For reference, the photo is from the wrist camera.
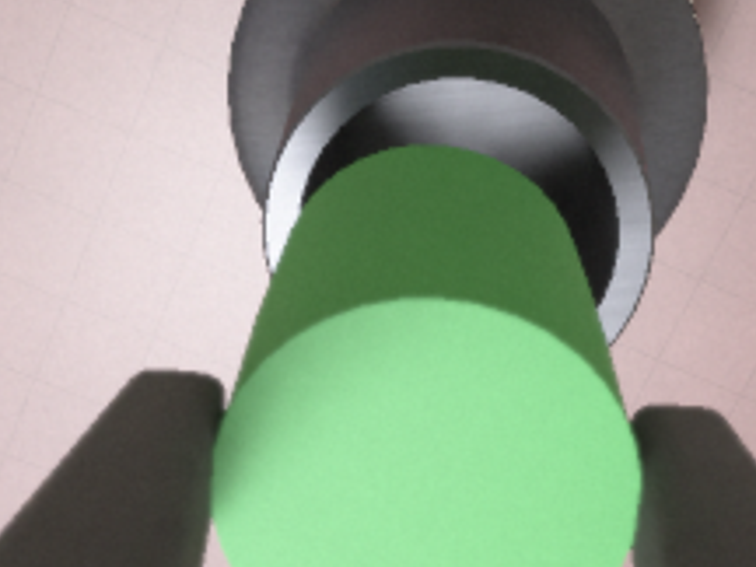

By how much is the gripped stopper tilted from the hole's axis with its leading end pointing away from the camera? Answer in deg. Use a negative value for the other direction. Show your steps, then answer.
If it were straight, the gripped stopper would be seen about 21° from end-on
It's seen about 23° from end-on
Its rear end leans 23 - 21 = 2° farther from the camera, so its leading end points closer to the camera
Final answer: -2
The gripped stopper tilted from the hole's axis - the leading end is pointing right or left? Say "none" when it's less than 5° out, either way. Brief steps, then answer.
Leading end at (429, 288)
30 mm back along its center line: (426, 466)
If it were straight, that would be at (414, 452)
The difference has a component of 13.2 px right
At about 14.92 px/mm, that's 13.2 / 14.92 = 0.9 mm
Its rear end leans asin(0.9 / 30) = 2° that way, so its leading end points left
Final answer: none
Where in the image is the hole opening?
(458, 236)
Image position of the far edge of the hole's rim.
(446, 383)
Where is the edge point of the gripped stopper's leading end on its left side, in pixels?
(279, 277)
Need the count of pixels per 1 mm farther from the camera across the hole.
11.2
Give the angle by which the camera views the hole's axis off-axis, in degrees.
20
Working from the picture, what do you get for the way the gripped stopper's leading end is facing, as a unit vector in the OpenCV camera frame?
[-0.01, -0.49, 0.87]
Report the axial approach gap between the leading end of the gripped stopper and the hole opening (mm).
11.6
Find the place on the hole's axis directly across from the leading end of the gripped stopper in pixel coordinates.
(455, 287)
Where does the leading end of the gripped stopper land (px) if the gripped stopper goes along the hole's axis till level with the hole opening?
(434, 237)
